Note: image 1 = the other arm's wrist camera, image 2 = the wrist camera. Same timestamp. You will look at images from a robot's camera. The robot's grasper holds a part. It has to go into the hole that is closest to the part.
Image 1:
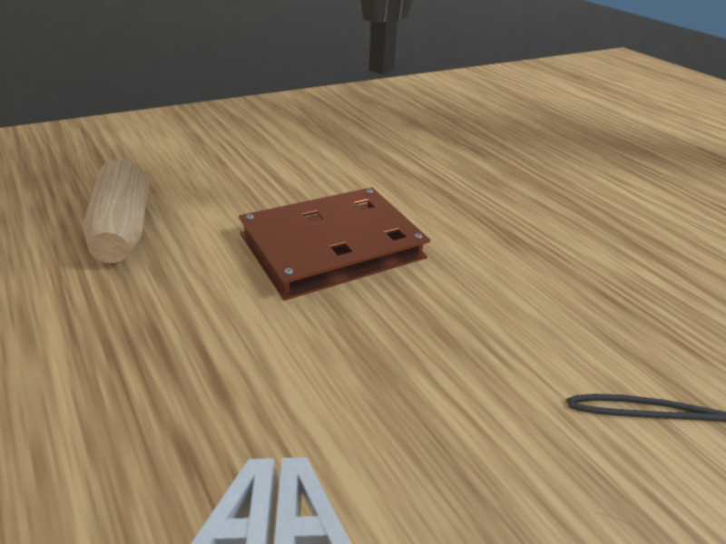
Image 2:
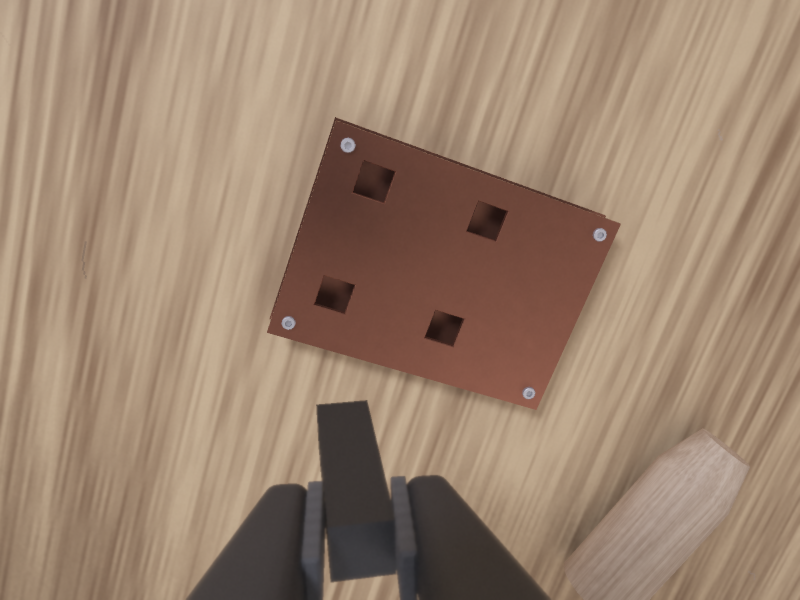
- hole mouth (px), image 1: [365, 204]
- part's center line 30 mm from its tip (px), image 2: [358, 521]
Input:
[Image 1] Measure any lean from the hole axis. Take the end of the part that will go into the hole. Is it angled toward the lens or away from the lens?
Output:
Away from the lens
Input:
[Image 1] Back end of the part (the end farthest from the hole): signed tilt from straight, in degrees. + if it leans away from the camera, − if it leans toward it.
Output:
-2°
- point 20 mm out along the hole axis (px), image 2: [336, 317]
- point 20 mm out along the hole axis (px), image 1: [367, 177]
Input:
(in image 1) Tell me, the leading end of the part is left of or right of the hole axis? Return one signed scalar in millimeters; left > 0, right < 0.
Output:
-1.8
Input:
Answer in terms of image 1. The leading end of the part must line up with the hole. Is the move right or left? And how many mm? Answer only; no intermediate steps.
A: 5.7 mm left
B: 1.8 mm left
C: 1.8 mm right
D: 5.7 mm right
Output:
B
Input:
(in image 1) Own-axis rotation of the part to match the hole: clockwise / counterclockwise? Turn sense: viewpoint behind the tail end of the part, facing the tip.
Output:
clockwise
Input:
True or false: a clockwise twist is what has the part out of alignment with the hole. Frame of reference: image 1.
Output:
False
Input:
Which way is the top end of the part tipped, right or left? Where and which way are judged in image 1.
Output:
It's tipped left.
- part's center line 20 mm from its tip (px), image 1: [383, 31]
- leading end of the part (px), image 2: [342, 424]
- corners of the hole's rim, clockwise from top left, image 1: [354, 202], [368, 199], [375, 206], [362, 209]
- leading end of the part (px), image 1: [381, 70]
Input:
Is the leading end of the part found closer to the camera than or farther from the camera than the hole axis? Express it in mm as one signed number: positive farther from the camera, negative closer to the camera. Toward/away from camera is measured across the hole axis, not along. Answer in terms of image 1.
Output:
-1.3
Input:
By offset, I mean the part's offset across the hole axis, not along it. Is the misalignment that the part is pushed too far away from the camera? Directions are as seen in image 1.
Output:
No
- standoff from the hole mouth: 87.0 mm
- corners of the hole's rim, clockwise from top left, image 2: [324, 275], [355, 285], [344, 314], [314, 304]
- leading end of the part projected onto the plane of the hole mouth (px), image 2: [334, 288]
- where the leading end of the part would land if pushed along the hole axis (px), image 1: [367, 205]
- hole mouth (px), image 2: [334, 295]
